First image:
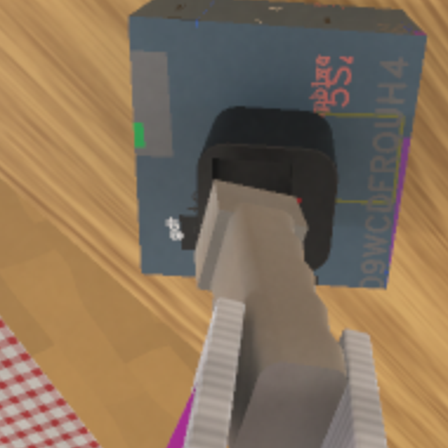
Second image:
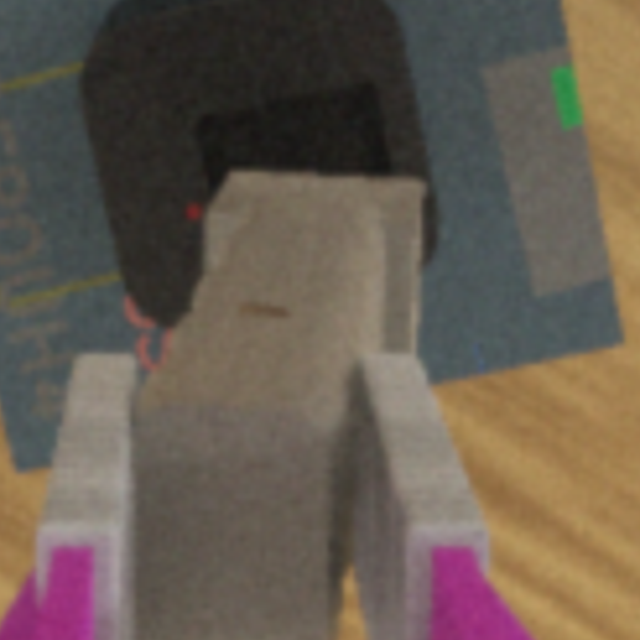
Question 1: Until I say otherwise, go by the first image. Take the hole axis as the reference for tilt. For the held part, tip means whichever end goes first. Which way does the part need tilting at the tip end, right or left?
Right
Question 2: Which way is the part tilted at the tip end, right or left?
Left
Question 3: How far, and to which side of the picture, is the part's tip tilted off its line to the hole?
10° to the left
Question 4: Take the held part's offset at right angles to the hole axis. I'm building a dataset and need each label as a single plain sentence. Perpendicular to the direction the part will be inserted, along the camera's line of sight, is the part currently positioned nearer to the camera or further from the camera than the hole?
It is positioned nearer to the camera.
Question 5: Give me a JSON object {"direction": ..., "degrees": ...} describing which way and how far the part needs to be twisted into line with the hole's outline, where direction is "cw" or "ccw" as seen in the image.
{"direction": "ccw", "degrees": 13}
